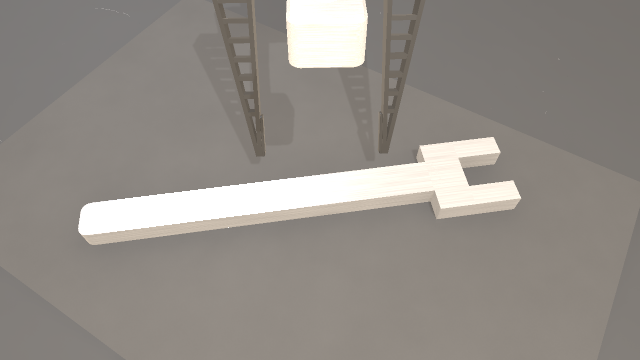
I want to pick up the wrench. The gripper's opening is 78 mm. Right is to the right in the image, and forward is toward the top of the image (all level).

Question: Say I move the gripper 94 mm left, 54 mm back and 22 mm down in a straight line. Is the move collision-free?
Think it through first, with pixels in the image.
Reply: Path of the gripper's tip: (322, 153) to (181, 238)
Height above the table: 24 mm to 2 mm
After 39 mm, a finger hits the wrench at (337, 178).
Answer: No.
